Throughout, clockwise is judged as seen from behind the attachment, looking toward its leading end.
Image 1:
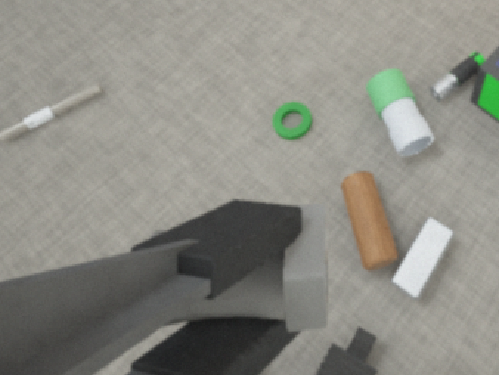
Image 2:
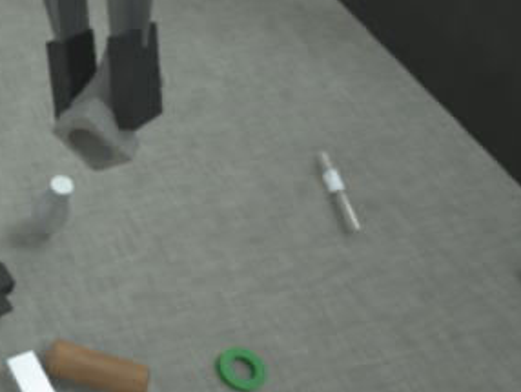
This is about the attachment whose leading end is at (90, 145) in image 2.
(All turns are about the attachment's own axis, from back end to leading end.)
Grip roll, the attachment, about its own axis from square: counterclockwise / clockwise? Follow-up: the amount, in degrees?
24 degrees clockwise

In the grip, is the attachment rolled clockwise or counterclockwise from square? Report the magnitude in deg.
24 degrees clockwise
